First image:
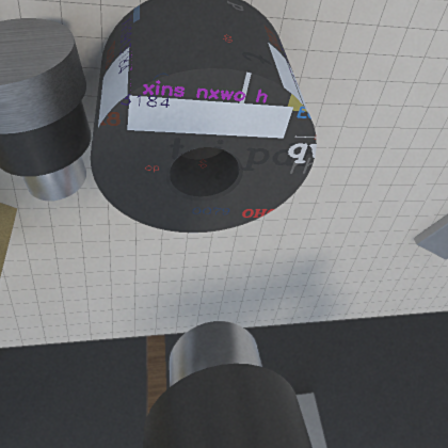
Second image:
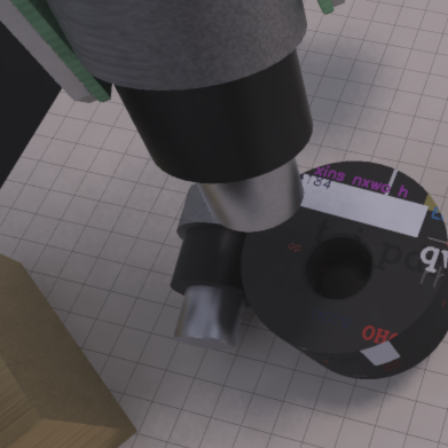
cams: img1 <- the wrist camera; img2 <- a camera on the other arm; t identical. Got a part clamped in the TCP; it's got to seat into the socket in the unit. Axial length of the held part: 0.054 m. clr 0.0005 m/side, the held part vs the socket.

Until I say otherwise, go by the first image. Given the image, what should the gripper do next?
Swing the part's back end 20.1° away from the camera, pivoting on its tip. Shift the part 3.0 mm right and 4.8 mm toward the camera. Then push it straight in.
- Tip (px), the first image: [213, 354]
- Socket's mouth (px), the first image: [205, 175]
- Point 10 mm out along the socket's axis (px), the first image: [208, 200]
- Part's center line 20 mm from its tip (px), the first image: [224, 434]
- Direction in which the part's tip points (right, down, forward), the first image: [-0.20, -0.35, 0.92]
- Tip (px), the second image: [258, 201]
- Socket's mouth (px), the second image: [337, 266]
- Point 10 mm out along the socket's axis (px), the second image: [328, 254]
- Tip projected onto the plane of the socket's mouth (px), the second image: [325, 280]
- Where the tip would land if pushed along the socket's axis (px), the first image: [196, 187]
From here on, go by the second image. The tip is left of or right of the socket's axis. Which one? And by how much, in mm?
Left, 3.4 mm
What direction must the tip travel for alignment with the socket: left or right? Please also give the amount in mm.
Right, 3.4 mm
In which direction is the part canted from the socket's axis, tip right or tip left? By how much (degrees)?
Left, 3.4°
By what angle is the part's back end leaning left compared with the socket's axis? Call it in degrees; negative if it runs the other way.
-3.4
